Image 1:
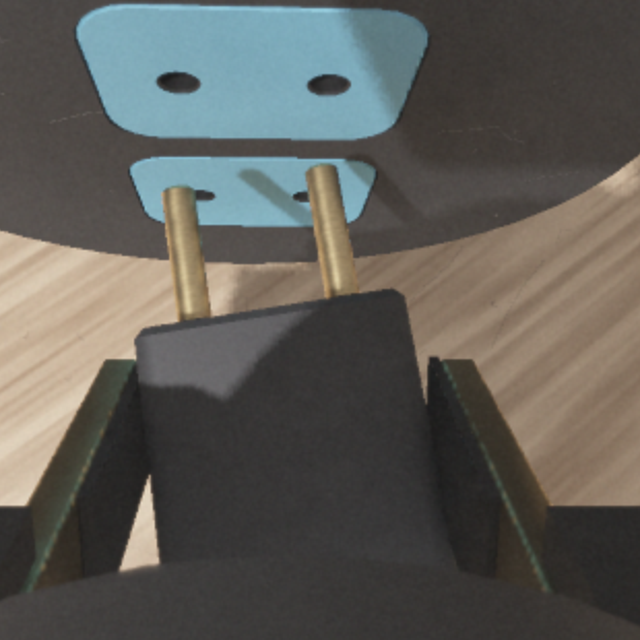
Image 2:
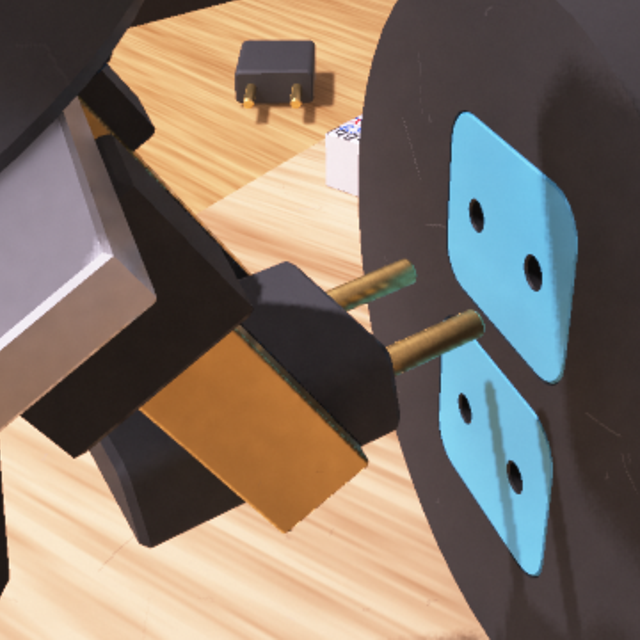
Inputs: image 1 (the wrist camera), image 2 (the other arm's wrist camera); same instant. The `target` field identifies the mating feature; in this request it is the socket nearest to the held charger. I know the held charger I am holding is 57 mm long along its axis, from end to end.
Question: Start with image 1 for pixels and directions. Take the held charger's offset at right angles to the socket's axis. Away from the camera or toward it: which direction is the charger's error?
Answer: Away from the camera.
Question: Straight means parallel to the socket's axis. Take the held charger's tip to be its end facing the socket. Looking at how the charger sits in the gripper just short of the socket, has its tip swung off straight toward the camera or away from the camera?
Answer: Its tip has swung 7° toward the camera.
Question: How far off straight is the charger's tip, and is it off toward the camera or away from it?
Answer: 7°, toward the camera
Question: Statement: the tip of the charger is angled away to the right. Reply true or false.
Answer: false
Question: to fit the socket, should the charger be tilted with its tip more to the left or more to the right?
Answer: right
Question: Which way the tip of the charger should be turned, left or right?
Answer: It should be turned to the right.
